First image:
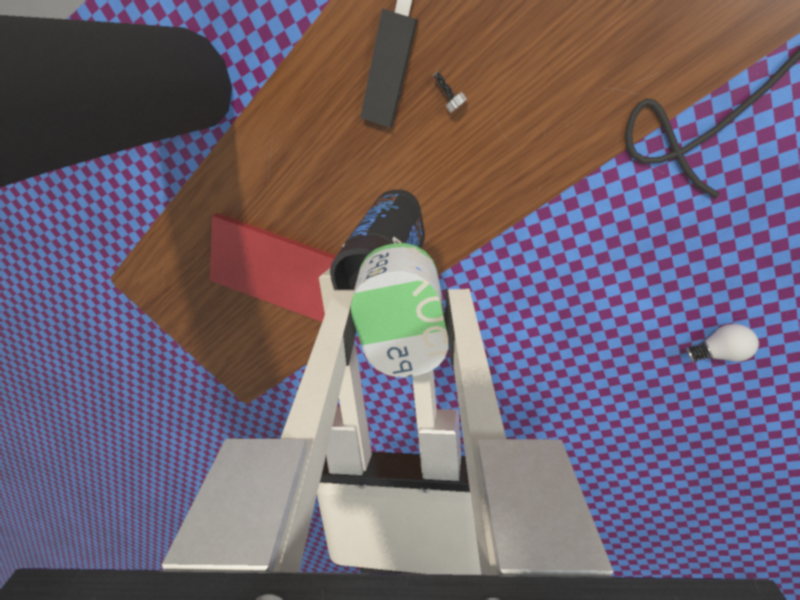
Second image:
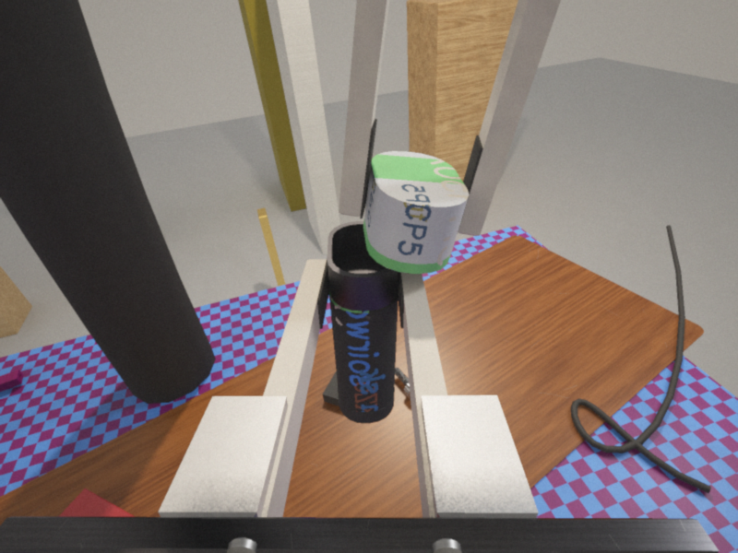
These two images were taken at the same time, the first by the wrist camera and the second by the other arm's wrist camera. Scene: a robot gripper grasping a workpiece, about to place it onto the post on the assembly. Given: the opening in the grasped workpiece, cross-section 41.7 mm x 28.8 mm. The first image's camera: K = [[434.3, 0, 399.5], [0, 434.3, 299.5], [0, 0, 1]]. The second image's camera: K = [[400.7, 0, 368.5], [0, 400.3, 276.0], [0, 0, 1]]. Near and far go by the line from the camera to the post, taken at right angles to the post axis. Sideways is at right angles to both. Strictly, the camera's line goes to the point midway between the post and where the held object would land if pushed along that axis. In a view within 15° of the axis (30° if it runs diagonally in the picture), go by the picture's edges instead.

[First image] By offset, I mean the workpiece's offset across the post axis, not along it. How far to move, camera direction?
8 mm away from the camera.

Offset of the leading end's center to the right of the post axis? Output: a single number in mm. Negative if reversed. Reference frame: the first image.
15

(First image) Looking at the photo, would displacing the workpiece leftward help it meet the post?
Yes

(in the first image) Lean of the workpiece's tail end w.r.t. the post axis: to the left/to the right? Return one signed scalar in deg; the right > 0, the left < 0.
6.8

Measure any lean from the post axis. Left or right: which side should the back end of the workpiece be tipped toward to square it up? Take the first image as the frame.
Left

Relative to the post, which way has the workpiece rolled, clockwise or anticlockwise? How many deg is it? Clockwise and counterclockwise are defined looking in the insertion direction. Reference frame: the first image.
2.2 deg anticlockwise

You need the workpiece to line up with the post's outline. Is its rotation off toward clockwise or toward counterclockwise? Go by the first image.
It's off toward counterclockwise.

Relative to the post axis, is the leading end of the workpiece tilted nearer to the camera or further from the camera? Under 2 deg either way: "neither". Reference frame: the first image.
Further

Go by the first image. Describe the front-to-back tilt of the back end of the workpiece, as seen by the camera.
Leaning toward the camera

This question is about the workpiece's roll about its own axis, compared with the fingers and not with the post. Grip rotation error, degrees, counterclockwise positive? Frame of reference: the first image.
+11.7°

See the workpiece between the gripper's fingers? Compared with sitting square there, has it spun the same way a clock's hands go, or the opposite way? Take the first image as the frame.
It has spun the opposite way to a clock's hands, by 11.7°.
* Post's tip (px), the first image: (365, 292)
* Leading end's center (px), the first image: (402, 293)
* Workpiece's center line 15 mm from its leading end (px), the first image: (401, 311)
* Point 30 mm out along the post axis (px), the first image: (346, 329)
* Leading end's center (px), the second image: (404, 239)
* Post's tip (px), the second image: (362, 246)
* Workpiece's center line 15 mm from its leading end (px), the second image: (411, 205)
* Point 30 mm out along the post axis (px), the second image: (360, 175)
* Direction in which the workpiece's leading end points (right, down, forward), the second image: [-0.12, 0.78, 0.61]
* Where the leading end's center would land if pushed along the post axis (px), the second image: (404, 245)
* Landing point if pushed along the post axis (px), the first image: (403, 290)

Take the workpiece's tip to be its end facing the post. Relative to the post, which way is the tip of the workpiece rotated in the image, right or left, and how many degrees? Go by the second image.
Left, 7.6 degrees

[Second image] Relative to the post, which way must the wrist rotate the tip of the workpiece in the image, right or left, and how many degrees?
Right, 7.6 degrees

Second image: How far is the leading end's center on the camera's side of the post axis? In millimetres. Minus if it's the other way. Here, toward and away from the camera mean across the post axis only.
-1
